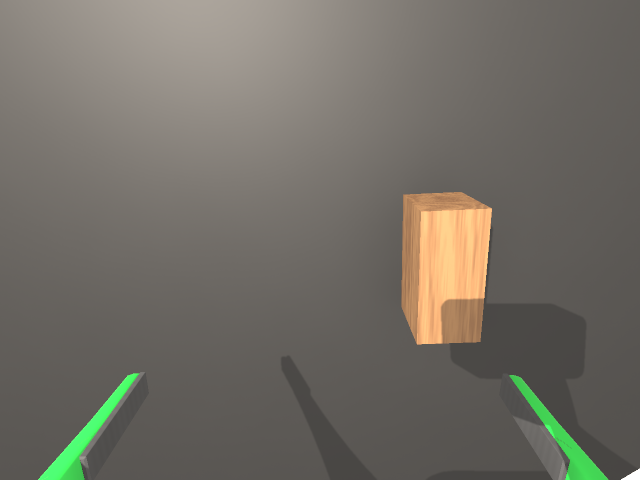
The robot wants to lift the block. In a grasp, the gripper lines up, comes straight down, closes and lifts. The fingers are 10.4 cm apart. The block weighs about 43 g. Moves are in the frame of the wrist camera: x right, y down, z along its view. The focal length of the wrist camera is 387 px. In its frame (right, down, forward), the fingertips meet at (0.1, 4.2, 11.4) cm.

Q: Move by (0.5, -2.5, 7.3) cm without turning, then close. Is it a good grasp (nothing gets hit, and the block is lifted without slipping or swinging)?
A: No.

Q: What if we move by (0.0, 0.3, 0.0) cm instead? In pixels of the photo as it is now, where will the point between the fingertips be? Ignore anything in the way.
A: (323, 394)

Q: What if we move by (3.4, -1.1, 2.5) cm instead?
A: (416, 326)

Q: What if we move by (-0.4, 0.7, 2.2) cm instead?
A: (312, 378)

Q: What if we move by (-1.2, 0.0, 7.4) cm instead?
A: (297, 326)

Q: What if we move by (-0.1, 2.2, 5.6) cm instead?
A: (320, 385)

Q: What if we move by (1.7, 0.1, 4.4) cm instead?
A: (364, 344)

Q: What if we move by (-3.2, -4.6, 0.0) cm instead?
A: (213, 226)

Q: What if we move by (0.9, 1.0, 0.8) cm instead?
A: (352, 406)
